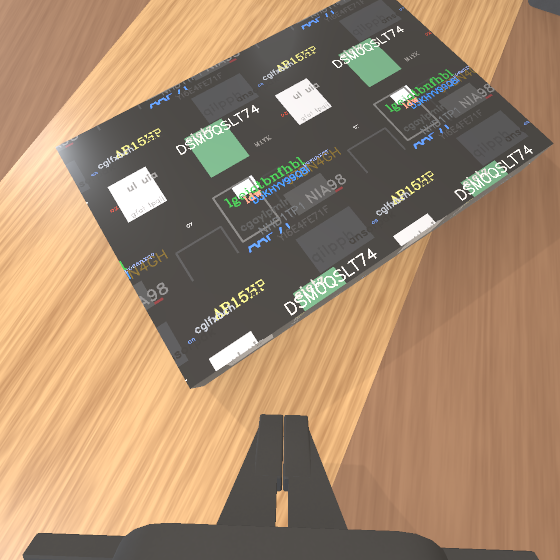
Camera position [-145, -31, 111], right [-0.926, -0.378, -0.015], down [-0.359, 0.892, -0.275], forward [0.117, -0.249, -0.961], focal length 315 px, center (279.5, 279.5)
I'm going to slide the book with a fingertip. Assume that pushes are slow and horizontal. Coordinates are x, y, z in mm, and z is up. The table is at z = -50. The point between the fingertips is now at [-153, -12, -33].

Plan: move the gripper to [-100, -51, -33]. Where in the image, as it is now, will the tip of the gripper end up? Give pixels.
[211, 291]

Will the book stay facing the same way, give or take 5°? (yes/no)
no
